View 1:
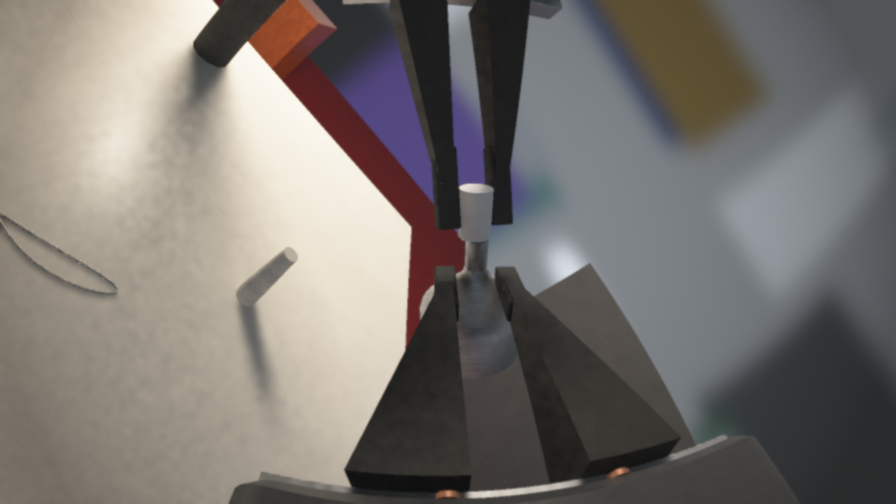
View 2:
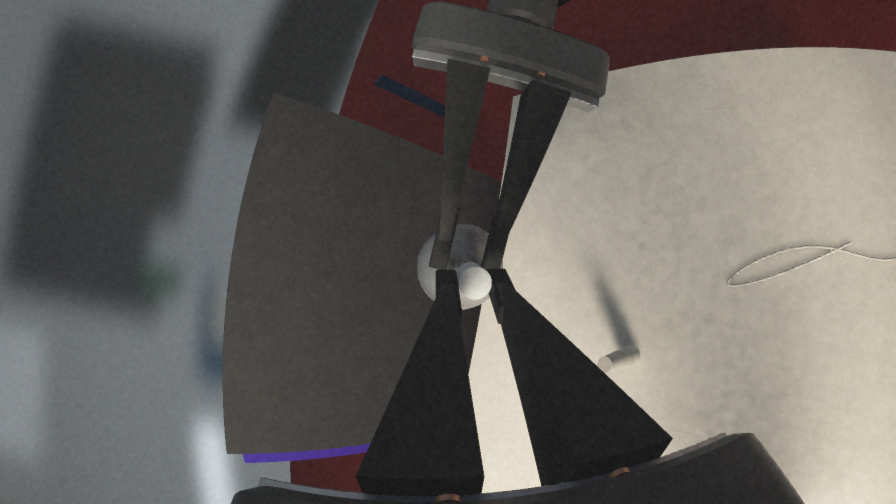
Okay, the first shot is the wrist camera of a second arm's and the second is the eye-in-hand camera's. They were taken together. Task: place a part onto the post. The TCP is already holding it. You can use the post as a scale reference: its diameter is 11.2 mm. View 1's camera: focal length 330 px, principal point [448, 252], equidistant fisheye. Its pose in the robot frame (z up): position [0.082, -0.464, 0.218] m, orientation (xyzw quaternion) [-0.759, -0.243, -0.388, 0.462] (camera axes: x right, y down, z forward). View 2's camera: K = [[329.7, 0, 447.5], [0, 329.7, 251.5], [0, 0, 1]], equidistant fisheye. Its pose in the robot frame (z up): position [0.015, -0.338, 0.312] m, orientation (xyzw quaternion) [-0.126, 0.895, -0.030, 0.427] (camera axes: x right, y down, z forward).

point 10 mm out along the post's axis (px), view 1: [478, 219]
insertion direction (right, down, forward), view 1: [-0.01, 0.89, 0.45]
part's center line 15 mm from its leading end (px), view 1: [475, 206]
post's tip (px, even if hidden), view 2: [466, 275]

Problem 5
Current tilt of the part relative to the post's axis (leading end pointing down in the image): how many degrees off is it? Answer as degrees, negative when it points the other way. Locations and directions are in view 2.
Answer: 0
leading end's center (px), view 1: [474, 235]
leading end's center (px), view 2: [469, 276]
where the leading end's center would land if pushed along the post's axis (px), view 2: [469, 275]
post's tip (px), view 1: [477, 238]
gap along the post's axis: 2 mm
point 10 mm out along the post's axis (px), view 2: [468, 278]
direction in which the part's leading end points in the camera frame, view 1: [-0.01, 0.89, 0.45]

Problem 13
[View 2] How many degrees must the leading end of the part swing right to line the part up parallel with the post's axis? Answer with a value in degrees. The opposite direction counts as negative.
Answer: 0

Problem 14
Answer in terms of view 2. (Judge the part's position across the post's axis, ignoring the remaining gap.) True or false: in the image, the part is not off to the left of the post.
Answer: True

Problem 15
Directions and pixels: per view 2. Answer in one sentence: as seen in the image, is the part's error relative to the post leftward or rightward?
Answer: Its error is rightward.
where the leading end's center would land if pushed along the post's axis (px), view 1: [474, 239]
